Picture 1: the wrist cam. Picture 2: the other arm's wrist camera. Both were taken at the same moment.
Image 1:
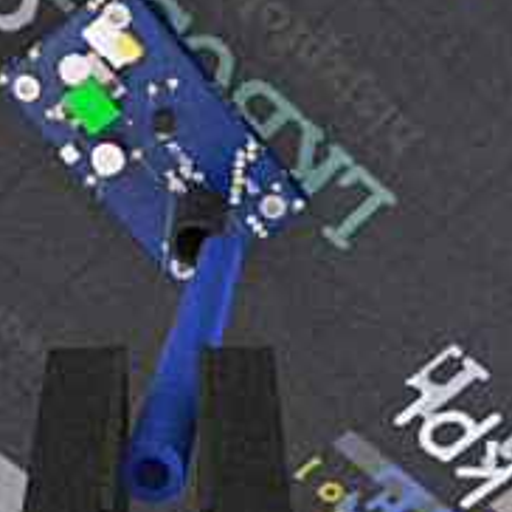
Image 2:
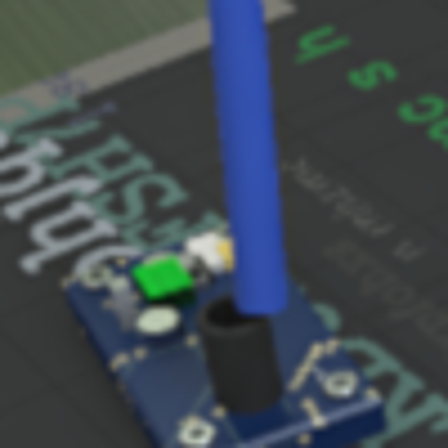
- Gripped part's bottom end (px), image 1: (220, 252)
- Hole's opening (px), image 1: (194, 244)
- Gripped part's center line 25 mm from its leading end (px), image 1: (211, 283)
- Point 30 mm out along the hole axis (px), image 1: (178, 315)
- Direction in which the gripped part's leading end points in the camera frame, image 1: [0.11, -0.31, 0.94]
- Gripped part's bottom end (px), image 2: (262, 304)
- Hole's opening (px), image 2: (231, 312)
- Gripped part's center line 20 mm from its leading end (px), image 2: (251, 186)
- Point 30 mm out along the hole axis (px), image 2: (197, 153)
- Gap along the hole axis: 2.3 mm
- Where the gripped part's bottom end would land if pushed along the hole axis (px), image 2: (264, 316)
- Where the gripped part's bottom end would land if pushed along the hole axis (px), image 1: (221, 247)
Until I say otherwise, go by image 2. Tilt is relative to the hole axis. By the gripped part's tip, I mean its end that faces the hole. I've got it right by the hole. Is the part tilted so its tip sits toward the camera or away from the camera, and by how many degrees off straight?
Tip toward the camera, 12°
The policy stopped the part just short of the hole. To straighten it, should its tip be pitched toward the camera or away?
Its tip should be pitched away from the camera.
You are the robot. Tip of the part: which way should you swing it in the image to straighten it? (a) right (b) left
a
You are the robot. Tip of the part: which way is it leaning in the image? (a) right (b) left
b
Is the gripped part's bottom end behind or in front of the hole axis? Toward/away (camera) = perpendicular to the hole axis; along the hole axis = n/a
In front
